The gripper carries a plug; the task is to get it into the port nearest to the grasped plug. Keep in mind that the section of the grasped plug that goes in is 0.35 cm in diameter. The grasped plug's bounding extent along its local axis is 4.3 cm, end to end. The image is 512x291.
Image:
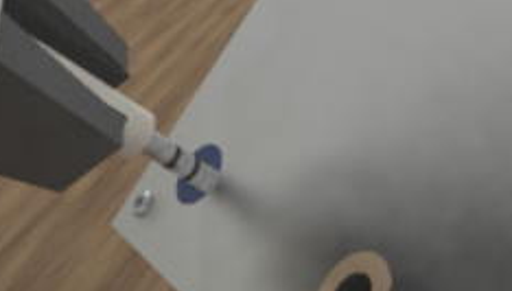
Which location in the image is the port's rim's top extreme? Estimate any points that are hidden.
(206, 161)
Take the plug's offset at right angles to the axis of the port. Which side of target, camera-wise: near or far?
Near.
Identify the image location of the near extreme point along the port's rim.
(205, 178)
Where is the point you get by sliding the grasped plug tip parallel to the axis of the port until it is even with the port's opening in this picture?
(215, 184)
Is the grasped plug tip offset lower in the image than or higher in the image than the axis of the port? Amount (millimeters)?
0.0 mm
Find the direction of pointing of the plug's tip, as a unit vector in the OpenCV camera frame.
[0.71, 0.45, 0.54]
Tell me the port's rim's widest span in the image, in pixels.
30
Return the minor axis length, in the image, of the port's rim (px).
16
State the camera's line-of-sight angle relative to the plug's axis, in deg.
59
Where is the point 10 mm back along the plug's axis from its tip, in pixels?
(160, 149)
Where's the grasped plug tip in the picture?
(214, 183)
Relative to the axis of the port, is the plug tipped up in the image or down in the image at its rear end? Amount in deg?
1° up
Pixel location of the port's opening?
(199, 174)
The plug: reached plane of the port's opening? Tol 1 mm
yes
